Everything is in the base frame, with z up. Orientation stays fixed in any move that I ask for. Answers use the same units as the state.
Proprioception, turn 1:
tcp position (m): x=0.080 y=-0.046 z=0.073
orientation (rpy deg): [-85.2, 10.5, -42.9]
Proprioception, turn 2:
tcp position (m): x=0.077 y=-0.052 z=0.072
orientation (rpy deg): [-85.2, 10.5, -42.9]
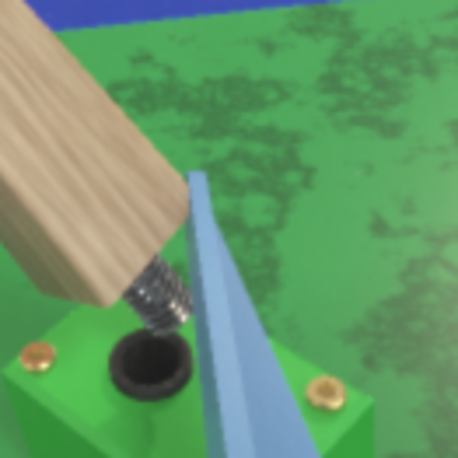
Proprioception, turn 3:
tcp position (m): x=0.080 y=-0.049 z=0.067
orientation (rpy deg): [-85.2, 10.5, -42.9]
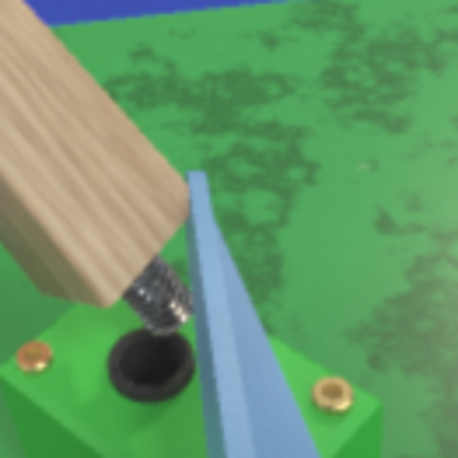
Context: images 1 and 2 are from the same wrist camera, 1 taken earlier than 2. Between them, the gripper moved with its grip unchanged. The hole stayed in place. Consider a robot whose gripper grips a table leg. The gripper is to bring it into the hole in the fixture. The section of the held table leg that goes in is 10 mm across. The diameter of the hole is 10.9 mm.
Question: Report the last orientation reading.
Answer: [-85.2, 10.5, -42.9]
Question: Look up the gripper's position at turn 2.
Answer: x=0.077 y=-0.052 z=0.072
